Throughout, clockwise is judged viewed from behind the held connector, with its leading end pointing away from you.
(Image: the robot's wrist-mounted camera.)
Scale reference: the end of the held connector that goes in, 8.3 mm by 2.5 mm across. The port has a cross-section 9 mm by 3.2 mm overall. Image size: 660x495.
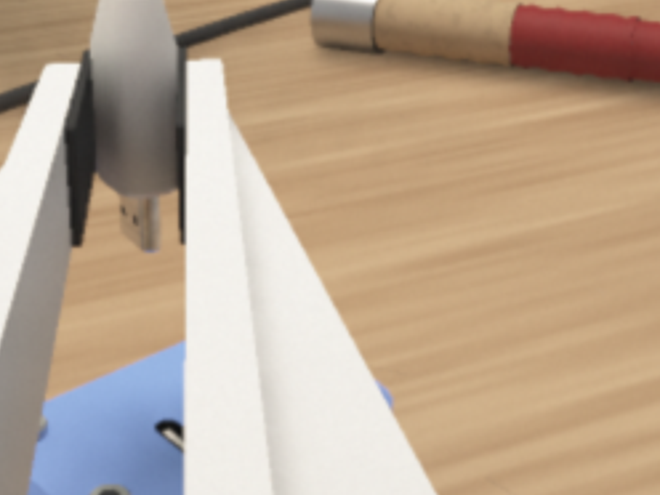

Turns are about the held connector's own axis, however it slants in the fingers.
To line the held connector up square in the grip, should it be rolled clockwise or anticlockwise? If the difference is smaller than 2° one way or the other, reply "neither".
Clockwise

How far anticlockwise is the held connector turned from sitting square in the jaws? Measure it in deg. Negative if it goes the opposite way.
24.3

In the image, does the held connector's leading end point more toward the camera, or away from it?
Away
